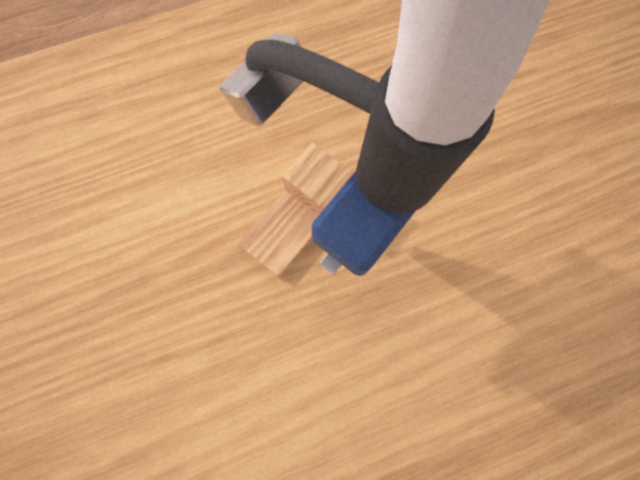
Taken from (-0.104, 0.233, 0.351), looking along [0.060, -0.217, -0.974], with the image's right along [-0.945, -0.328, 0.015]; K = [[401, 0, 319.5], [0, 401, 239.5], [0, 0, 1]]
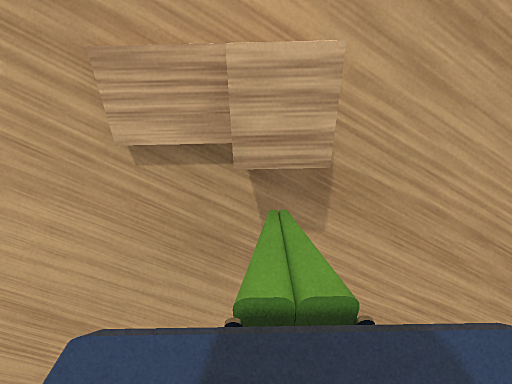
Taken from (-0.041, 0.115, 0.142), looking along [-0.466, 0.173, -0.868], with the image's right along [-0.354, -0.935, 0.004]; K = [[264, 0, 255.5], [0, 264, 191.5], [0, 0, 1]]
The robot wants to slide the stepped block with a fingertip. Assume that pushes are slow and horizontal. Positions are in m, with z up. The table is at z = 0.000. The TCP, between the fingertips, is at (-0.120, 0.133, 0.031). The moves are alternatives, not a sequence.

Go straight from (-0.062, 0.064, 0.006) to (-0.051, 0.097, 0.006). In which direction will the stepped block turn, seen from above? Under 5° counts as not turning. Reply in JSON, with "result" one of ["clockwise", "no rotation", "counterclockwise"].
{"result": "counterclockwise"}

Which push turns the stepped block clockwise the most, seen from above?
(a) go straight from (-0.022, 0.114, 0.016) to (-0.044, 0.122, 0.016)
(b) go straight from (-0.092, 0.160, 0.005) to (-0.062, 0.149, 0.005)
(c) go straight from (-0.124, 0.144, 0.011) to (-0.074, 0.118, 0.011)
(b)

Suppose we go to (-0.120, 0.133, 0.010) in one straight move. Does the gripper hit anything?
No
